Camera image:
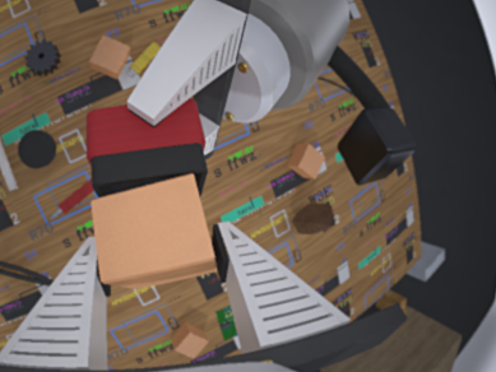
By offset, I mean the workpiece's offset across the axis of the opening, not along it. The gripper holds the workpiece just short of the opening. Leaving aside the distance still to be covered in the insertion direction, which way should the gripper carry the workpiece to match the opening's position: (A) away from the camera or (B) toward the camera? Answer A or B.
A
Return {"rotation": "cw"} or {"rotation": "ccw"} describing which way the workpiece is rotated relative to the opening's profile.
{"rotation": "ccw"}
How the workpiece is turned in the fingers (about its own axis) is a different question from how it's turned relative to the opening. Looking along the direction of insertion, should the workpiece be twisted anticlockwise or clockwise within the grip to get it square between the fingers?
clockwise
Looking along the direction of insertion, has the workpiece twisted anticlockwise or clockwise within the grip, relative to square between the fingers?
anticlockwise
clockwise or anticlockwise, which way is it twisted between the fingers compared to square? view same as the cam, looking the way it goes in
anticlockwise
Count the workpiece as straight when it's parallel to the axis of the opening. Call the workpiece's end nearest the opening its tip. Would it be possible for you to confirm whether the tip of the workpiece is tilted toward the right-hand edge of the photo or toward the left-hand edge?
It is tilted toward the left-hand edge.
